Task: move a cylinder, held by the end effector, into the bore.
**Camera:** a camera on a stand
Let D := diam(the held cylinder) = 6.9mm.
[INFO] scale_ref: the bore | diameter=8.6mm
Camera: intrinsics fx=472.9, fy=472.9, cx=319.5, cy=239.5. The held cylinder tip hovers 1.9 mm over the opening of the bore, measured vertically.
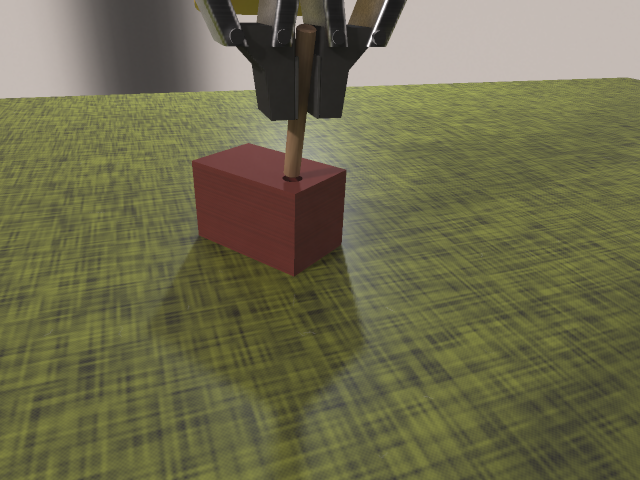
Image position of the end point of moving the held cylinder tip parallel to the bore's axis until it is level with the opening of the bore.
[291, 178]

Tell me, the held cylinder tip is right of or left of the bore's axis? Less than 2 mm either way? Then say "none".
none

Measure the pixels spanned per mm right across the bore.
2.4

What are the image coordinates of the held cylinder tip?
[291, 174]

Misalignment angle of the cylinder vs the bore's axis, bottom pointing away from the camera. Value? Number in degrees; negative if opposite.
15

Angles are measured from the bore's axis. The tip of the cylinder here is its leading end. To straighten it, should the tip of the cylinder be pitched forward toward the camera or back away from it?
The tip should be pitched forward toward the camera.

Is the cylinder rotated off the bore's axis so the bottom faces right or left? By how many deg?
Left, 4 degrees

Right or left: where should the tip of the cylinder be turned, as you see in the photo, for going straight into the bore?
right

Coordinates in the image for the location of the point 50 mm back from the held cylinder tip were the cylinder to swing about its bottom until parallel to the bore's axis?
[292, 46]

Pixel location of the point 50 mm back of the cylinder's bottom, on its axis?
[303, 56]

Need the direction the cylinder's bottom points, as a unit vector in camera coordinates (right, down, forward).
[-0.12, 0.73, 0.68]

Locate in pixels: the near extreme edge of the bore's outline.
[292, 181]

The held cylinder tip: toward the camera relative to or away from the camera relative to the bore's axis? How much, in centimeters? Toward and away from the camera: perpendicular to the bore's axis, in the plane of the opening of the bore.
Toward, 0.02 cm

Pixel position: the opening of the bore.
[292, 178]
